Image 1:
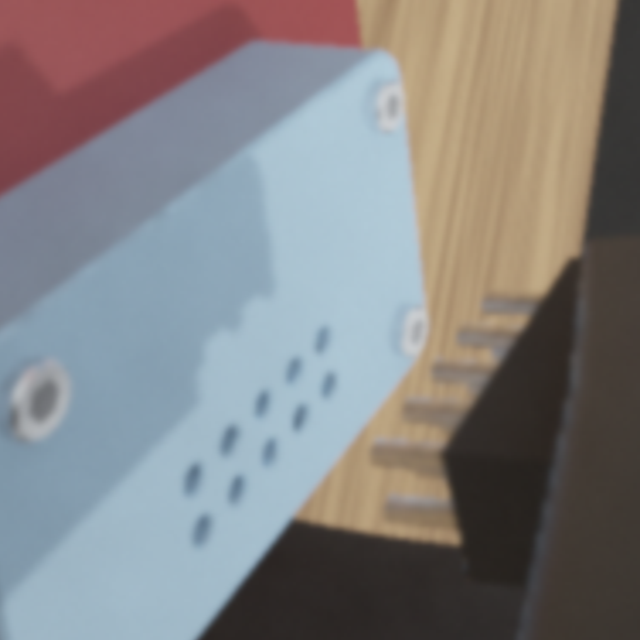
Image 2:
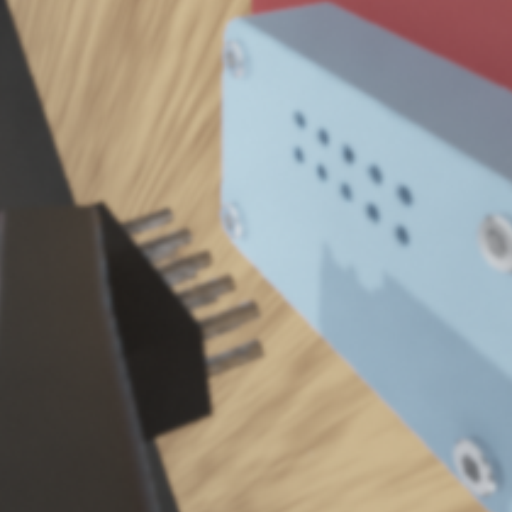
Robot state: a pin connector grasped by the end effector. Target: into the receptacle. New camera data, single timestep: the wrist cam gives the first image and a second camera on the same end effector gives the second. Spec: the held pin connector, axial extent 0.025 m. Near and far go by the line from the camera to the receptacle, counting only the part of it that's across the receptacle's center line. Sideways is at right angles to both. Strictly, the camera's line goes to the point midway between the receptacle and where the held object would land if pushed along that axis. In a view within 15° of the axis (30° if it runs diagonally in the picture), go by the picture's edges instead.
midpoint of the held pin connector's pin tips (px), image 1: (441, 397)
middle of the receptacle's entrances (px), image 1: (267, 428)
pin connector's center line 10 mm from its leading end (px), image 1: (550, 404)
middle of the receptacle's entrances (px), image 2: (346, 174)
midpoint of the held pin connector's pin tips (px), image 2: (211, 275)
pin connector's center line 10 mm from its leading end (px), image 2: (133, 304)
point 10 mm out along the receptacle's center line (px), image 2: (274, 191)
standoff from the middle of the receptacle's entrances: 19.3 mm
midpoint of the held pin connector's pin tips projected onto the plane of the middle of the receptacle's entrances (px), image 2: (352, 238)
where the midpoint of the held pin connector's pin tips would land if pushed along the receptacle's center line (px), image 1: (244, 365)

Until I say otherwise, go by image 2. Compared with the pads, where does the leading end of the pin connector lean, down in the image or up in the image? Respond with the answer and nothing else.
up

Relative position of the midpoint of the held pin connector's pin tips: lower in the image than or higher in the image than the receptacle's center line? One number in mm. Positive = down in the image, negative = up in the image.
7.4

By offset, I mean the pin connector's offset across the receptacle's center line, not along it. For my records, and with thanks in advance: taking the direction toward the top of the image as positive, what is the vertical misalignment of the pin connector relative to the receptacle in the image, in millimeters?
-7.4 mm

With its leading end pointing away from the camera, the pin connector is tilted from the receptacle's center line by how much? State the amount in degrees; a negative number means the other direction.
-4

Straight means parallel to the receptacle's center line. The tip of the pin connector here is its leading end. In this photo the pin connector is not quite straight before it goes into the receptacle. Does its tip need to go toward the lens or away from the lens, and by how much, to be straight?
Away from the lens, 4°

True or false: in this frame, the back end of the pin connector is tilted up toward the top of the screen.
False

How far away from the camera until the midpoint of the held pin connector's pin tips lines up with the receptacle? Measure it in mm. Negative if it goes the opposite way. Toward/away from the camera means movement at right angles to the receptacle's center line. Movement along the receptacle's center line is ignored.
-3.2

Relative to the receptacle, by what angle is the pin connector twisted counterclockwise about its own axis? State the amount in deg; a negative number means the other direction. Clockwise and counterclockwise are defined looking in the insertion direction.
1
